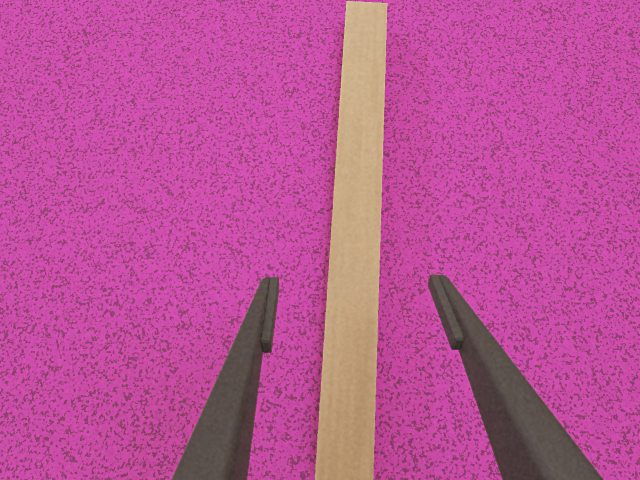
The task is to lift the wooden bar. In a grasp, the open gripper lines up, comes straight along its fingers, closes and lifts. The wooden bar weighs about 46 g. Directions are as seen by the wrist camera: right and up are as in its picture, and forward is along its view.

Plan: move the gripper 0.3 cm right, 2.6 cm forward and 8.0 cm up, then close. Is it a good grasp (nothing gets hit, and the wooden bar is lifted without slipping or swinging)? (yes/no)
no
